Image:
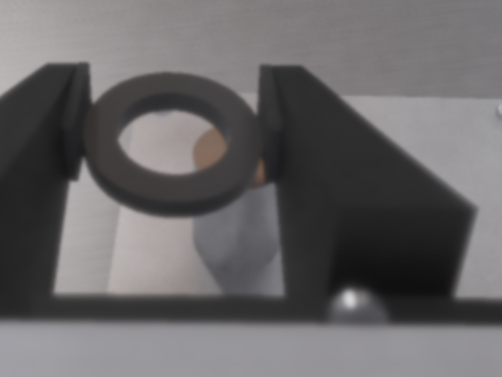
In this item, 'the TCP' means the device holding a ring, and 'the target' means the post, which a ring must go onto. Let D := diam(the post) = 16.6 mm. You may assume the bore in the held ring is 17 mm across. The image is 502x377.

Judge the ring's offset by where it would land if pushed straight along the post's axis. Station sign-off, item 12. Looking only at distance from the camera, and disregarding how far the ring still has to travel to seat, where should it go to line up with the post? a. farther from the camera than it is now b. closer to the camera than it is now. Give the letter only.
a
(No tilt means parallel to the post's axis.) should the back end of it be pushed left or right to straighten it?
left
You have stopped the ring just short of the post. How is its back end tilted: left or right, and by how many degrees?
Right, 5°
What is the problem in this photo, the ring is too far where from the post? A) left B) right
A
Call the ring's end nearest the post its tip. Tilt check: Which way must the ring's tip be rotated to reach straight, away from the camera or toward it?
The tip must be rotated 3° toward the camera.
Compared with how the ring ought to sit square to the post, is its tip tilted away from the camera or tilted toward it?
Away from the camera
